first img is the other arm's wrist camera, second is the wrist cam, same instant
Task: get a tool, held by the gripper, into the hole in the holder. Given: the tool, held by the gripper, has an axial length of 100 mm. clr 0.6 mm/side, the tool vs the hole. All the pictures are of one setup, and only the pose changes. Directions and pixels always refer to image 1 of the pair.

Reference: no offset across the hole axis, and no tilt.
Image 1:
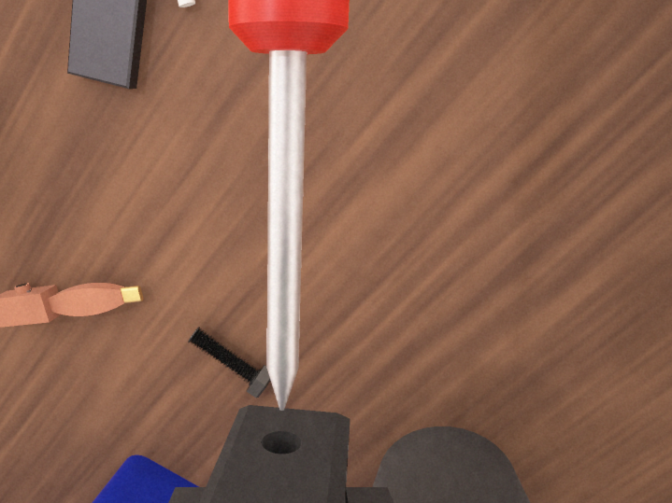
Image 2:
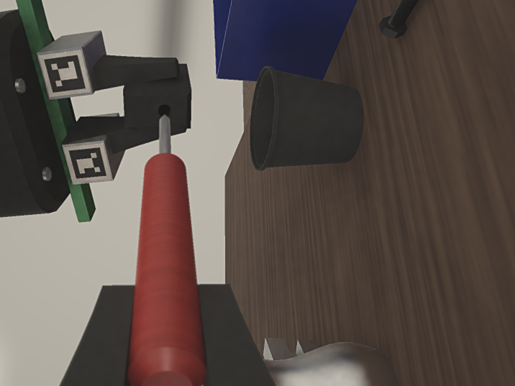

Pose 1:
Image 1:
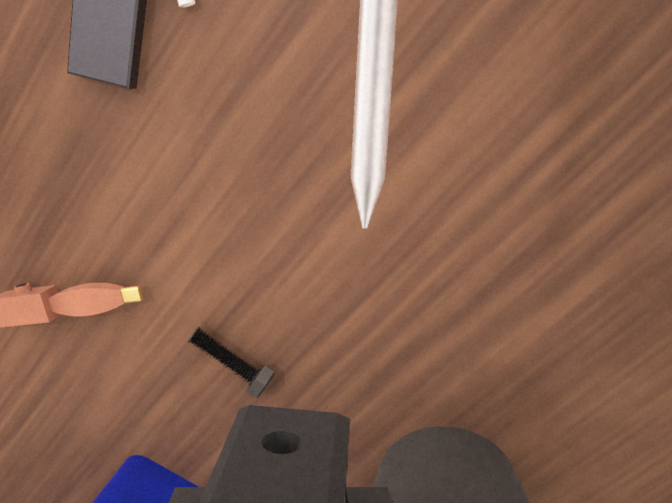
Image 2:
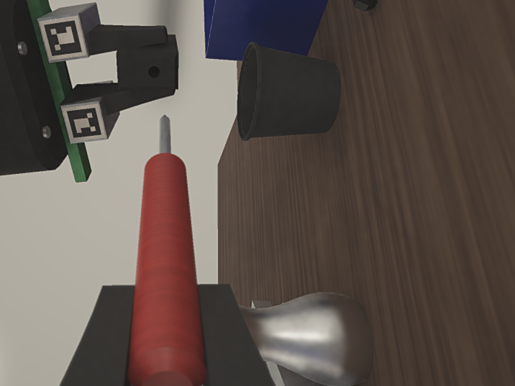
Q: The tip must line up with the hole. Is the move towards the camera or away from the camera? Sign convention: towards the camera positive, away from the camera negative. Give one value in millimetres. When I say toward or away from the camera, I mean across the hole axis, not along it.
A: 3.0
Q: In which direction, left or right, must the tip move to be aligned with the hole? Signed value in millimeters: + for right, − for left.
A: -8.3
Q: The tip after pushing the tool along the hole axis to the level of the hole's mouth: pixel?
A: x=352, y=431
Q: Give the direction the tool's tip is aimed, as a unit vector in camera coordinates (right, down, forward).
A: [-0.01, 0.95, 0.32]
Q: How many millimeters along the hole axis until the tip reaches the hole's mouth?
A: 24.9 mm

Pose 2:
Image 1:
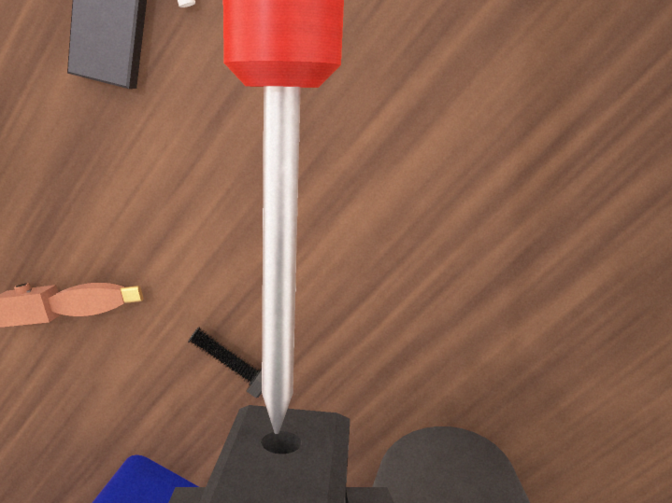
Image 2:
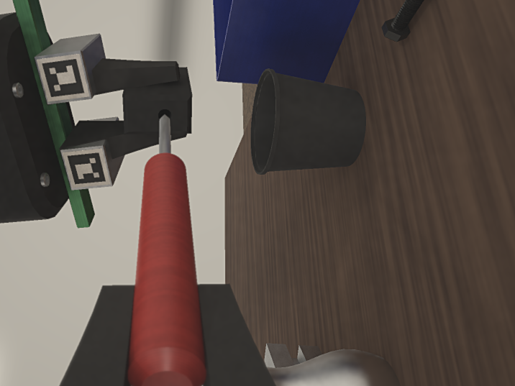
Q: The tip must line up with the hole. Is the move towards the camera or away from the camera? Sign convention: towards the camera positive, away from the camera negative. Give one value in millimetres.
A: 0.0
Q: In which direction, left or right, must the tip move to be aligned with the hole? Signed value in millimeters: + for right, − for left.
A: 0.6
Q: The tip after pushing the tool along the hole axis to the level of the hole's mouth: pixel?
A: x=276, y=441
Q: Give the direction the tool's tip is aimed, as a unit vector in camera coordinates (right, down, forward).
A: [-0.02, 0.95, 0.31]
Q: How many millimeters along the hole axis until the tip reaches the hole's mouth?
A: 1.2 mm

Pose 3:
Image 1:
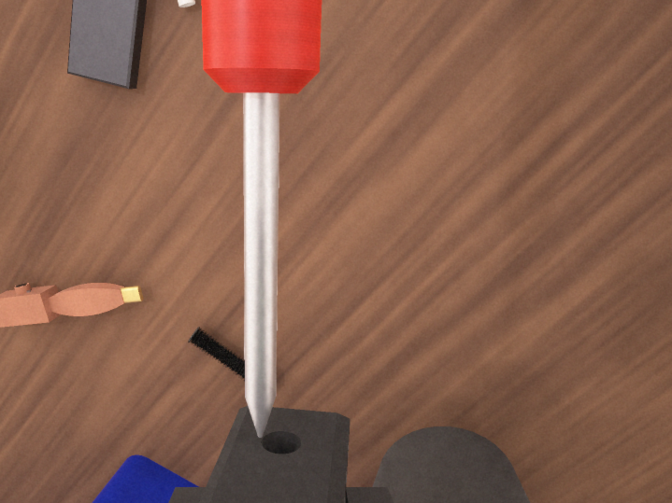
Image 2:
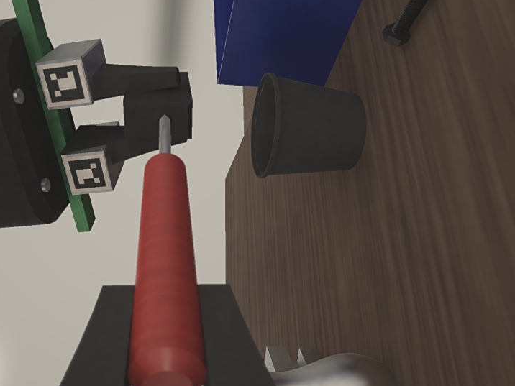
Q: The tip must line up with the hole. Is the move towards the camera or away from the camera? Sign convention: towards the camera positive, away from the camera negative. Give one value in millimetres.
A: 0.2
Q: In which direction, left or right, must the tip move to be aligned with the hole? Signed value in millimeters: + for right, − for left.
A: 2.5
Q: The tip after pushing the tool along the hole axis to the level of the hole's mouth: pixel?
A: x=260, y=441
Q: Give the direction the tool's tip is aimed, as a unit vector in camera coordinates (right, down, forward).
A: [-0.01, 0.95, 0.31]
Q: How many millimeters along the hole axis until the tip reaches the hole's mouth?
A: 0.6 mm
